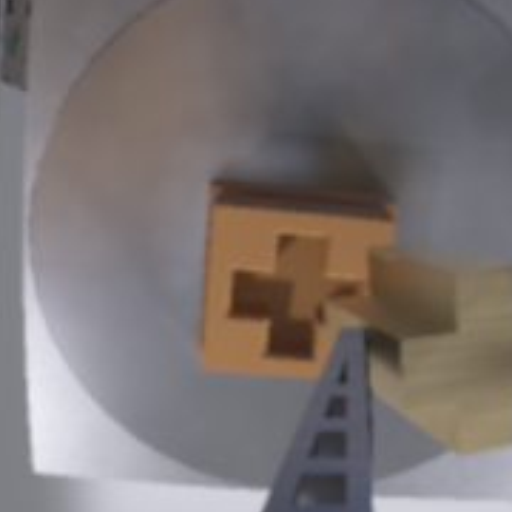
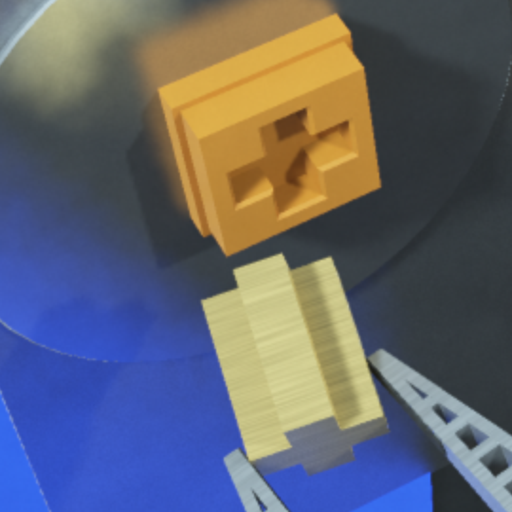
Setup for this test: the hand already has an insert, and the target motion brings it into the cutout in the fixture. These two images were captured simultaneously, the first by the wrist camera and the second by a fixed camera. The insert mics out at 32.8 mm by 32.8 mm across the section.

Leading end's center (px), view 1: (396, 318)
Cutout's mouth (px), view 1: (295, 298)
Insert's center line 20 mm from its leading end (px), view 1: (433, 335)
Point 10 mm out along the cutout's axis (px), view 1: (297, 313)
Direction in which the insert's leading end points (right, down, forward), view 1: [-0.32, -0.20, 0.93]
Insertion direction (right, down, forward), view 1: [-0.10, -0.42, 0.90]
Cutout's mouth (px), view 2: (293, 164)
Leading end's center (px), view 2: (270, 288)
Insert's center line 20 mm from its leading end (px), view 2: (293, 360)
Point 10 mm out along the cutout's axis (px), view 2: (311, 190)
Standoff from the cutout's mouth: 26.6 mm
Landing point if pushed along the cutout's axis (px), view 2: (224, 217)
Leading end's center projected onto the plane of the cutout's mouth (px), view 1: (379, 276)
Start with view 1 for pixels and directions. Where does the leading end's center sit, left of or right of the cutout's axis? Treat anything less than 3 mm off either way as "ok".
Right
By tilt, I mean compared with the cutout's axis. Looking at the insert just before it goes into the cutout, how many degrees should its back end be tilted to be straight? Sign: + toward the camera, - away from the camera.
-9°
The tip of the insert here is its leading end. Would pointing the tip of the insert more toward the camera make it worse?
No
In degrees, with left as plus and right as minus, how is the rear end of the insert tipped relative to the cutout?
-15°
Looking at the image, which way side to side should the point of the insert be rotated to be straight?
Right
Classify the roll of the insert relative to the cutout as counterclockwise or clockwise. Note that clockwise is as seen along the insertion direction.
Counterclockwise
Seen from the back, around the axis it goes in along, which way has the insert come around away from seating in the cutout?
Counterclockwise
